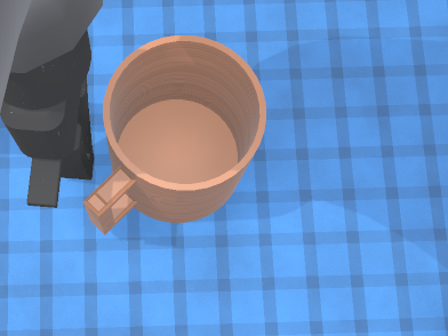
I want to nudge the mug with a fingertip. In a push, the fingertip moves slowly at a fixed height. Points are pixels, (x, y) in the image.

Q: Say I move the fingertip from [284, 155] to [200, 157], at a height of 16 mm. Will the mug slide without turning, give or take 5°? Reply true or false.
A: true
